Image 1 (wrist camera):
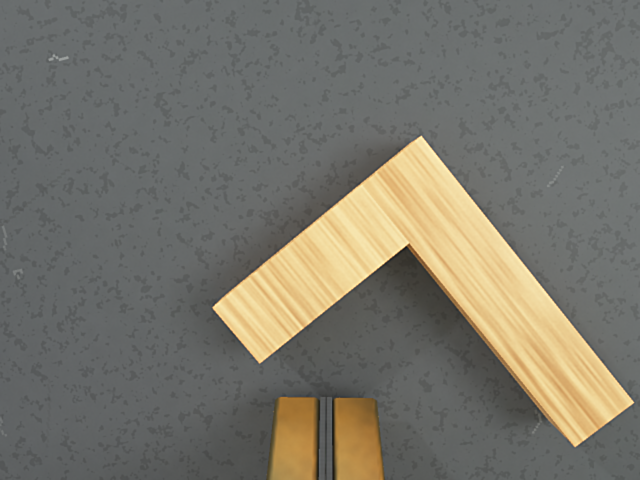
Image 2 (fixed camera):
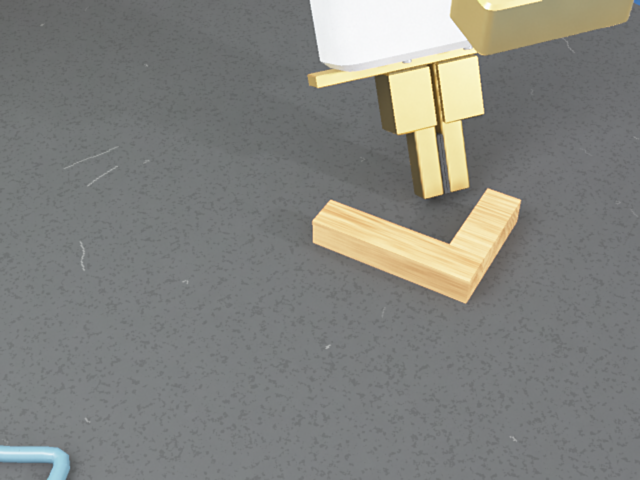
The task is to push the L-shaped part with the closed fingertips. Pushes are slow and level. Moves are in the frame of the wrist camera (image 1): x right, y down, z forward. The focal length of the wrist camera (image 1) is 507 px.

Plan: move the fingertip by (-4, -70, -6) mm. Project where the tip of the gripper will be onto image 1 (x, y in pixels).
(310, 161)

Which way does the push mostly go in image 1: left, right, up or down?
up

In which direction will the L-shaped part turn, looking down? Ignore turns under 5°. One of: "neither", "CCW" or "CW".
CW
